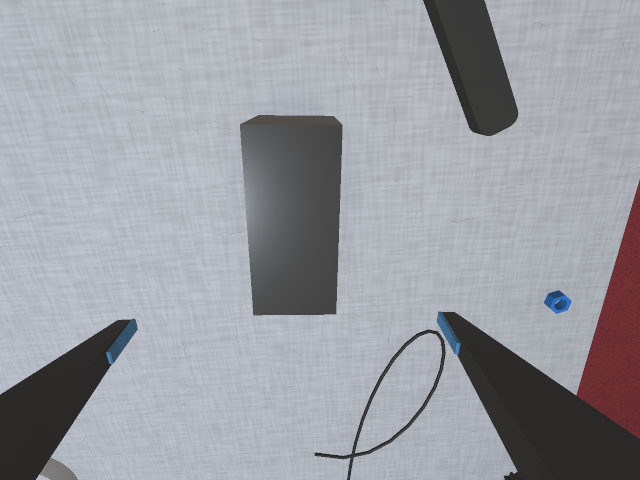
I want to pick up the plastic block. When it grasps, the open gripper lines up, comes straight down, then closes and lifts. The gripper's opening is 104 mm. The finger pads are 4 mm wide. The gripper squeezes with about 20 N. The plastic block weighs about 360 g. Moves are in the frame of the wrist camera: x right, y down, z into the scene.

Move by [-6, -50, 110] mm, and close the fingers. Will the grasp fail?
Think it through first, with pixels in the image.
Open fingertips: [213, 207] and [373, 205]
Their height above the table: 32 mm
Way in: clear.
The fingers overlap it by 40 mm from their tips.
Width at the pads: 50 mm
Once gripped, the pads press on it head-on.
Weight: about 360 g
Center of mass: [295, 210], 3 mm horizontally from the middle of where it's gripped
The pads can hold that.
Answer: No
